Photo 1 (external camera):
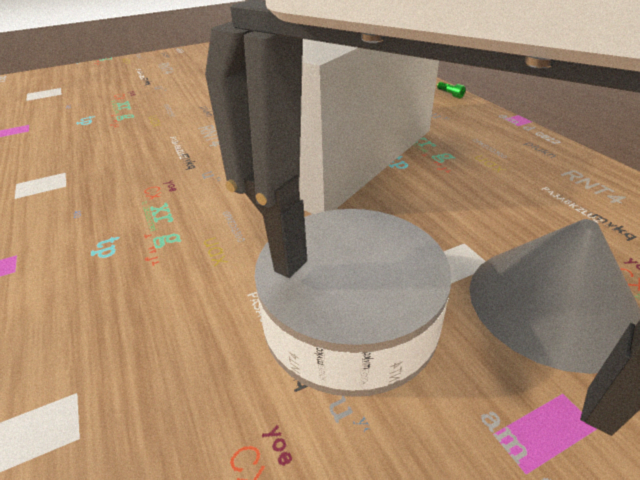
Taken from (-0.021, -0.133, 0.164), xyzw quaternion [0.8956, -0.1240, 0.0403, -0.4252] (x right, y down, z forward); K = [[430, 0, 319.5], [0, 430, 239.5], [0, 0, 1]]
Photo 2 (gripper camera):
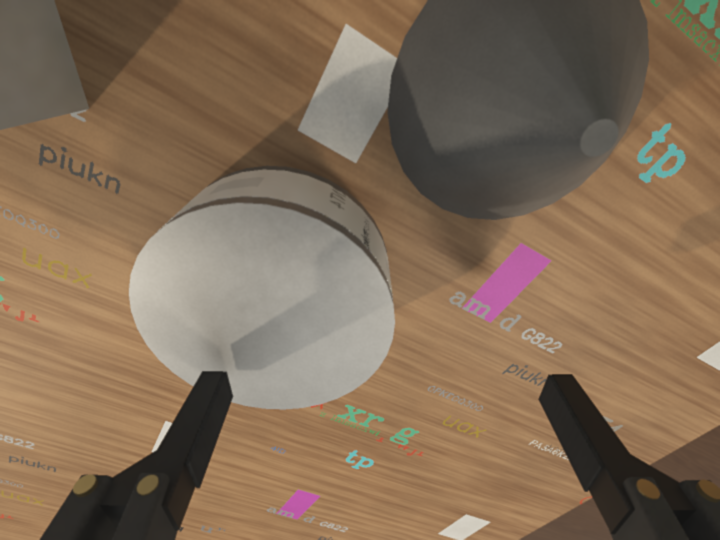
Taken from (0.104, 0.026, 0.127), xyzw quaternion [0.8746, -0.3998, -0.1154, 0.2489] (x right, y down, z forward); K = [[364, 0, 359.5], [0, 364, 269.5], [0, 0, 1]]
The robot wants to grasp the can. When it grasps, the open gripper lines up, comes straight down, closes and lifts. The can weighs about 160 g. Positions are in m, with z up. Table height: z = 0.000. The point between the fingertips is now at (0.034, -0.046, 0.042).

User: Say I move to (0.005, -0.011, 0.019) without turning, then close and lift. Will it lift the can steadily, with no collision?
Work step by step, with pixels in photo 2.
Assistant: Open fingertips: (131, 337) and (402, 340)
Their height above the table: 0.019 m
Way in: clear.
The fingers overlap it by 0.016 m from their tips.
Width at the pads: 0.078 m
Once gripped, the pads press on it about 25° from head-on.
Weight: about 160 g
Center of mass: (275, 294), 0.020 m horizontally from the middle of where it's gripped
The pads can hold that.
Answer: Yes
